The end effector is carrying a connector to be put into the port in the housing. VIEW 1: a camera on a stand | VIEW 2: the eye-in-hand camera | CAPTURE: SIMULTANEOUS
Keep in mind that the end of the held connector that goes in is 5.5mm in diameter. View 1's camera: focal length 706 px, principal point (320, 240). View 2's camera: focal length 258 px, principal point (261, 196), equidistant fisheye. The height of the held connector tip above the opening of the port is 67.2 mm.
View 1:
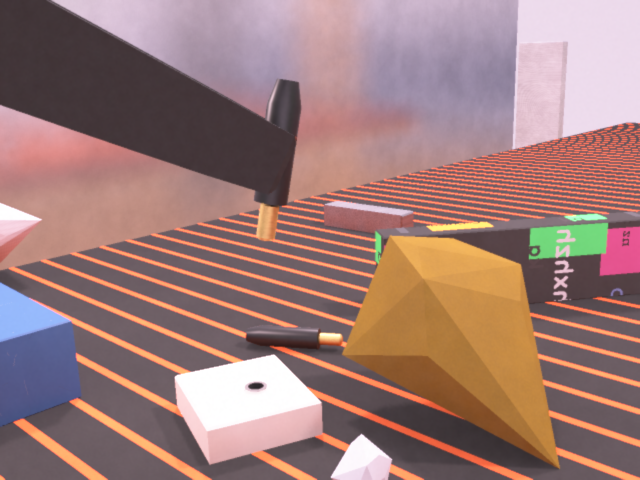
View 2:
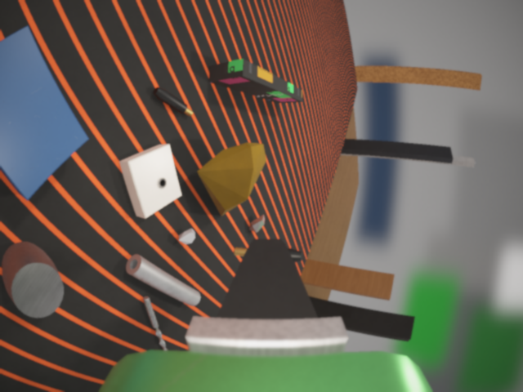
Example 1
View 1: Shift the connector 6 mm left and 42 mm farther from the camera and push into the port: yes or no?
No. Tilt the connector's rear end 11° left and 4° closer to the camera, pivoting on its tip. Then make that move, and guide it straight in.
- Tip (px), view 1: (265, 239)
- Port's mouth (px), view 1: (255, 386)
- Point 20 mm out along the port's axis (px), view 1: (253, 336)
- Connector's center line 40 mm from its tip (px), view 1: (284, 101)
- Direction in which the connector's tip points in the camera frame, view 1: [-0.15, 0.97, 0.17]
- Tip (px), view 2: (234, 251)
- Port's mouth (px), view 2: (162, 183)
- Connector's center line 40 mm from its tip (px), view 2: (292, 256)
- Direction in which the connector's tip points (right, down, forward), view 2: [-0.95, -0.01, 0.31]
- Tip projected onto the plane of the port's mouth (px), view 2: (169, 232)
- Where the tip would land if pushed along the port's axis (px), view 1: (275, 445)

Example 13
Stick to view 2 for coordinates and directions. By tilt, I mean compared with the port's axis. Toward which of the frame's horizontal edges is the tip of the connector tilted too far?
Toward the bottom edge

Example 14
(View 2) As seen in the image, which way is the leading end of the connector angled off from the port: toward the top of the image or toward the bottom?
bottom
